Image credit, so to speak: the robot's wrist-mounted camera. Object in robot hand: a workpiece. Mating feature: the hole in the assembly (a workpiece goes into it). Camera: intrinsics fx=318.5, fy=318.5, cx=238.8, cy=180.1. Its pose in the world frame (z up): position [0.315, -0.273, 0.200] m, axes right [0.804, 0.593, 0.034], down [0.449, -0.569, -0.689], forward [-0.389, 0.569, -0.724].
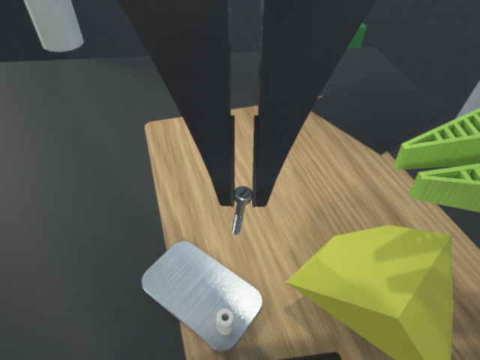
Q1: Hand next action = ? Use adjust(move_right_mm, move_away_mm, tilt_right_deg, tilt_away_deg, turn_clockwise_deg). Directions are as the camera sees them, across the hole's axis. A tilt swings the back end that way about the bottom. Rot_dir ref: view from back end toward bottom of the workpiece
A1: adjust(-3.7, 2.1, -5, 2, 0)
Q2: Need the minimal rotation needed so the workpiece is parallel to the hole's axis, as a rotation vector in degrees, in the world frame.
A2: [1, -5, 0]
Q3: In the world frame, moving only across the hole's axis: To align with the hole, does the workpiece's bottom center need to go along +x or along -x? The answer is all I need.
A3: -x
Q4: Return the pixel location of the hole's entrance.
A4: (225, 317)
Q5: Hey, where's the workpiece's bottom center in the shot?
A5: (235, 231)
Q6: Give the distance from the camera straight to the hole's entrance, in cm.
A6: 19.4 cm
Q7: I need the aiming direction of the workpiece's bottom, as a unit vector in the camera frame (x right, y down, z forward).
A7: [-0.12, 0.66, 0.74]
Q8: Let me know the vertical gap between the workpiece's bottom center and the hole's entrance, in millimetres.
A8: 86.3 mm
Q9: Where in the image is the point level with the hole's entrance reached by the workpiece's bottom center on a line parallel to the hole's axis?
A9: (231, 320)
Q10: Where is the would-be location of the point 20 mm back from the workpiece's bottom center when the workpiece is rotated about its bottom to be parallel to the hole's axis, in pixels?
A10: (237, 195)
